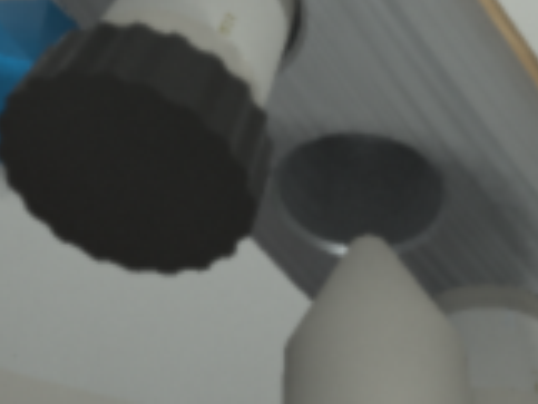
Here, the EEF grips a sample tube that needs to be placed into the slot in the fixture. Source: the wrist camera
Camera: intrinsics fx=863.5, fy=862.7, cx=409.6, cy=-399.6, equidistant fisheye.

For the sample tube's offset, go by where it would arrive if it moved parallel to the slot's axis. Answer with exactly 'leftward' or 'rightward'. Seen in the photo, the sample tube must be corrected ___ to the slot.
leftward

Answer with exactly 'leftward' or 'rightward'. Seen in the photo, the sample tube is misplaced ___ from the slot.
rightward

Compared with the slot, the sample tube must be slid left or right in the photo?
Left

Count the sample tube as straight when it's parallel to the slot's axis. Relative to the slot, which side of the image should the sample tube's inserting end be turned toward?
Right

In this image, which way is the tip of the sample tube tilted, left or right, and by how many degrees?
Left, 6.7 degrees

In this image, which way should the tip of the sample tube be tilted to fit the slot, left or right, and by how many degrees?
Right, 6.7 degrees

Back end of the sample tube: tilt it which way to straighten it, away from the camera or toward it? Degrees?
Toward the camera, 3.4°

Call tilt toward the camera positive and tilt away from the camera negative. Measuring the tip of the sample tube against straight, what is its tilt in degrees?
+3.4°
